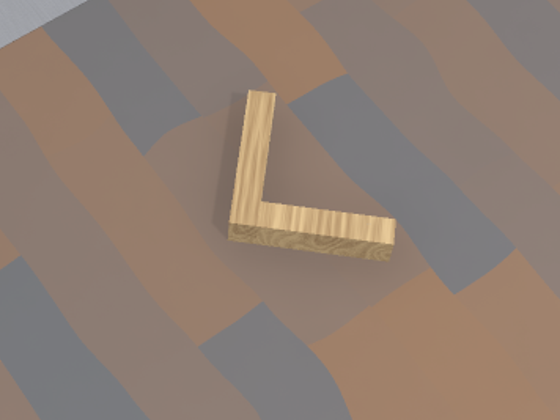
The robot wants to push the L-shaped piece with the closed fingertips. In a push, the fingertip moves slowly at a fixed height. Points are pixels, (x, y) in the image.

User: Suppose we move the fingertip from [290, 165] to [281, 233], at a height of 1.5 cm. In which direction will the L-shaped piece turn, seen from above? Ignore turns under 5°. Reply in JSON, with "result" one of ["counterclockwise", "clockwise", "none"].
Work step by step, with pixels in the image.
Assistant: In the image, it goes mostly down.
The center of mass is at [285, 195].
The push's line passes through the center of mass.
Pushing down, through the center of mass, slides it with almost no turn.
Answer: {"result": "none"}
